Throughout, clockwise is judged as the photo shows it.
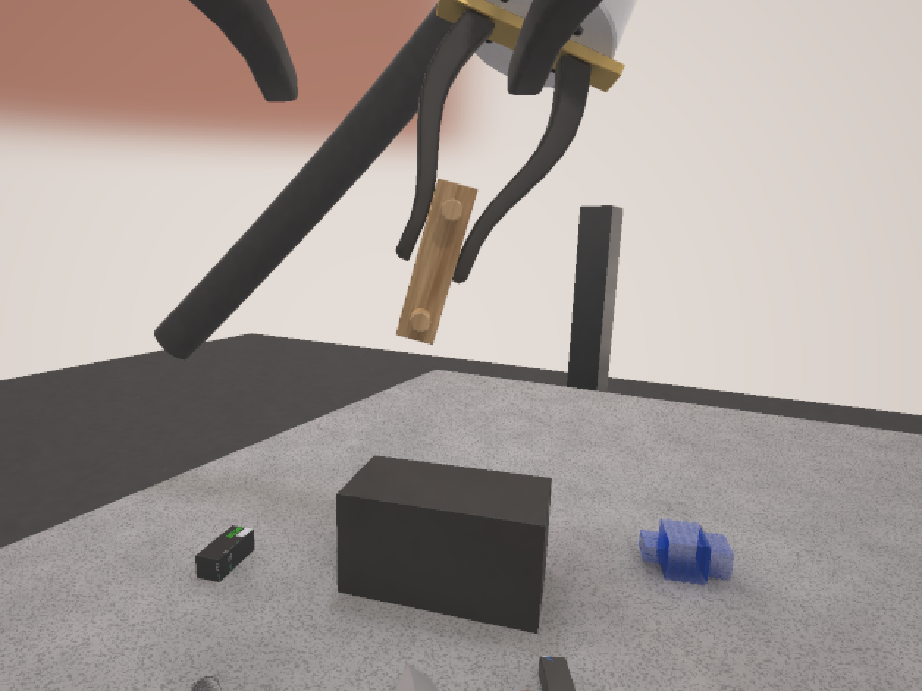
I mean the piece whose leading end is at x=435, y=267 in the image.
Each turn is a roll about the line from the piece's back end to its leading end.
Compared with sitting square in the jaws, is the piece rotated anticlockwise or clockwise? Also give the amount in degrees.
8.5° anticlockwise
